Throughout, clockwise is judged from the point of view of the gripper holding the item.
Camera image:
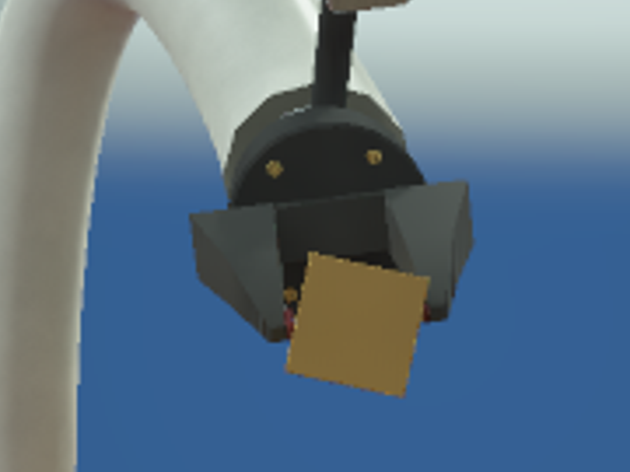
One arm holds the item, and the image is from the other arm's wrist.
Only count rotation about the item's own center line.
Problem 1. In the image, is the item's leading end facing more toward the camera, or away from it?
Toward
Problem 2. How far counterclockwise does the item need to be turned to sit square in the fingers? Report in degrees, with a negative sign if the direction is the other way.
-19.7
